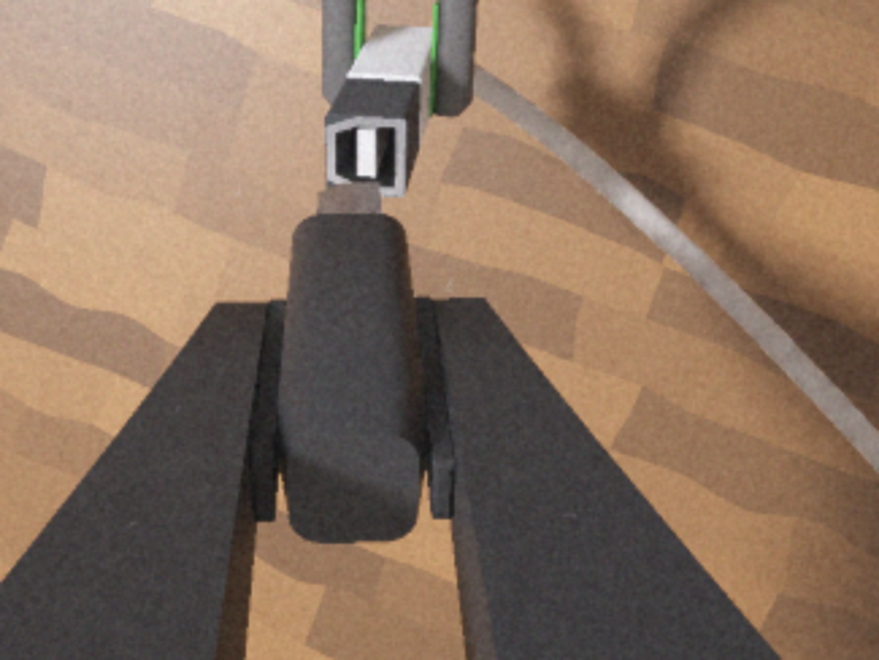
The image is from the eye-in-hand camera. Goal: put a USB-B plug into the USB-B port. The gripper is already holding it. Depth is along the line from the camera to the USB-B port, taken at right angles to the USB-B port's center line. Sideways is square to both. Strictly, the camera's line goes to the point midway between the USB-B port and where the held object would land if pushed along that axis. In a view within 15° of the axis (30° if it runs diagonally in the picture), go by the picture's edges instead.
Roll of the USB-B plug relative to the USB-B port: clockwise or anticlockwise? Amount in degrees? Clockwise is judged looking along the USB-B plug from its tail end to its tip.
0 degrees
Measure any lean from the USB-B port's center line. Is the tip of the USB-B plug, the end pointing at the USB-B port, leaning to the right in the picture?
No
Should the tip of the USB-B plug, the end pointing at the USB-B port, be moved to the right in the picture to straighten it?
Yes
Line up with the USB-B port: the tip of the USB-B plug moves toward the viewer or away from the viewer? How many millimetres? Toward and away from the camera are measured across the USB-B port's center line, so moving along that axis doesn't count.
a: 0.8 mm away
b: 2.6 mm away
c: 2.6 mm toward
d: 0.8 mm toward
c
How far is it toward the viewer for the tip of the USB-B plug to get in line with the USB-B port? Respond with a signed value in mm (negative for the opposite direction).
2.6
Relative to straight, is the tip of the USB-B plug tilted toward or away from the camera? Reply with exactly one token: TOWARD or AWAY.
AWAY
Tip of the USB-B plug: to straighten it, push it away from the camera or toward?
Toward
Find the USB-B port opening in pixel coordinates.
(365, 156)
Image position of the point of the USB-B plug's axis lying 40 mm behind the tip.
(352, 434)
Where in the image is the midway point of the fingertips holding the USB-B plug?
(350, 321)
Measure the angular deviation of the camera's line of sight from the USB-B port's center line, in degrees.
27 degrees
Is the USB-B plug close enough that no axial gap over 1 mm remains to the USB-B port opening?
No
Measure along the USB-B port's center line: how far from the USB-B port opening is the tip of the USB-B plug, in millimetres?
10.2 mm
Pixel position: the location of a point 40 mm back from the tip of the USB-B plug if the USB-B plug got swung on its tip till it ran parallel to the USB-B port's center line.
(259, 432)
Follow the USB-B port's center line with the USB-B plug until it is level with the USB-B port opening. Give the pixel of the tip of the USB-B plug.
(364, 175)
